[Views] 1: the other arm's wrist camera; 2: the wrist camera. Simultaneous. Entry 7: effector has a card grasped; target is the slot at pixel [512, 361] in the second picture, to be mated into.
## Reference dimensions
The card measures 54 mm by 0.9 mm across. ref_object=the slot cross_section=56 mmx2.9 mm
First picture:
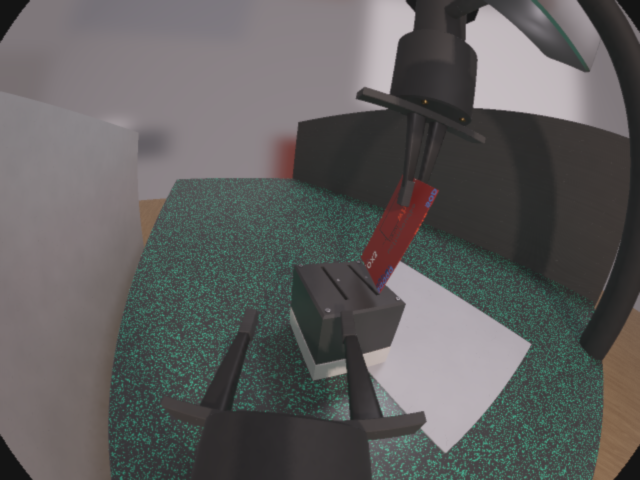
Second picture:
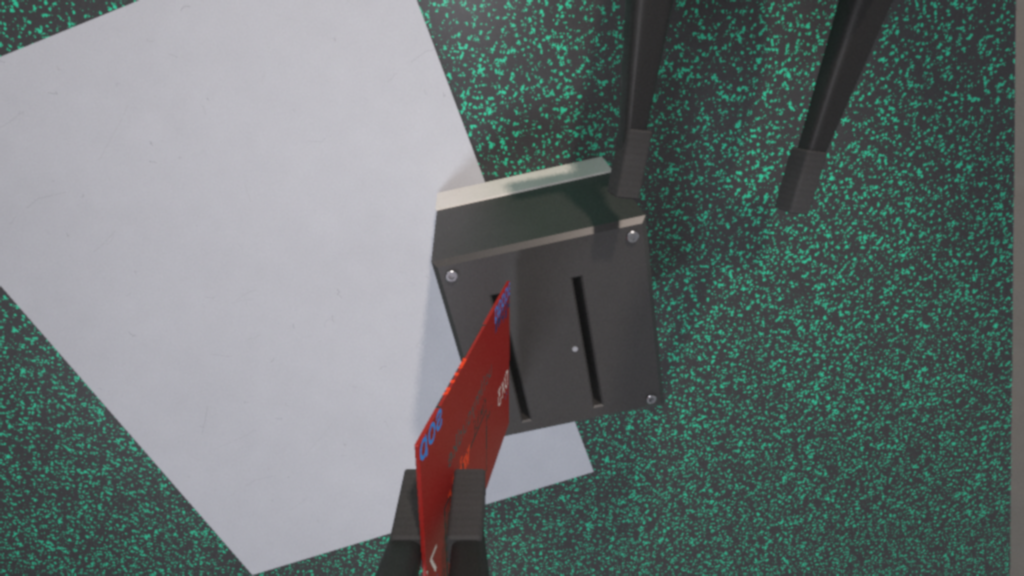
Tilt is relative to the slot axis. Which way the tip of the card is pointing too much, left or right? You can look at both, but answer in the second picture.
It points too much to the right.
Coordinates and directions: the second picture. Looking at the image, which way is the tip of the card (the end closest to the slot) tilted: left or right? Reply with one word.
right
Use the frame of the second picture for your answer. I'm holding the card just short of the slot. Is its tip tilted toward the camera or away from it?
Away from the camera.
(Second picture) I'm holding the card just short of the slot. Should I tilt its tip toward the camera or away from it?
Toward the camera.
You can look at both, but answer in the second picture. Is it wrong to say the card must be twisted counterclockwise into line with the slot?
No
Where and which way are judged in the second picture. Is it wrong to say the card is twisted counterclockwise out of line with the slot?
Yes
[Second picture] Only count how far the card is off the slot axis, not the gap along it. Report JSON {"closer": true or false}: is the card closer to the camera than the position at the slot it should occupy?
{"closer": true}
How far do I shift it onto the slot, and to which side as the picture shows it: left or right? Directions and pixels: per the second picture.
1.1 mm to the right
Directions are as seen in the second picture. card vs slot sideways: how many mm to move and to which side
1.1 mm, right
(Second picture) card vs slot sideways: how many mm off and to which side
1.1 mm, left
